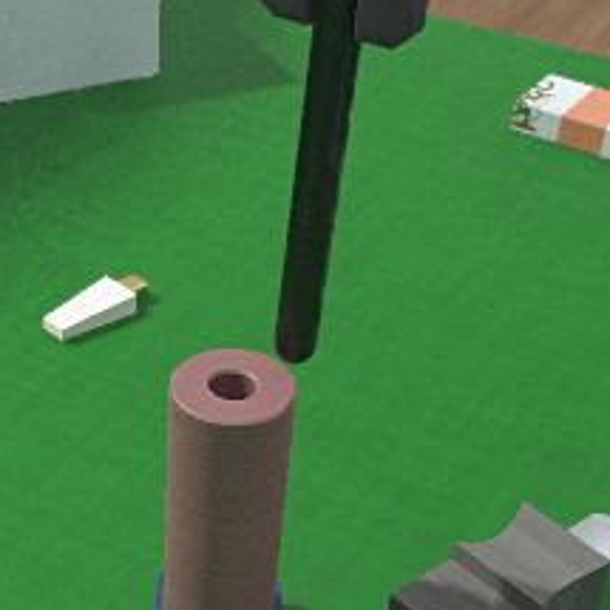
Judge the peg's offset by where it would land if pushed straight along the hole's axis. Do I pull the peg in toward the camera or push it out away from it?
Pull it in toward the camera, 5.8 mm.

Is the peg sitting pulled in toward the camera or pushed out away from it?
Pushed out away from the camera, 5.8 mm.

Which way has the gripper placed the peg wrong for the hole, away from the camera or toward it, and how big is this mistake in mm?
Away from the camera, 5.8 mm.

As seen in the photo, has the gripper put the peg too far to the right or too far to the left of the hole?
It has put it too far to the right.

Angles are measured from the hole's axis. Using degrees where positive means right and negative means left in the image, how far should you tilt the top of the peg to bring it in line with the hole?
-2°
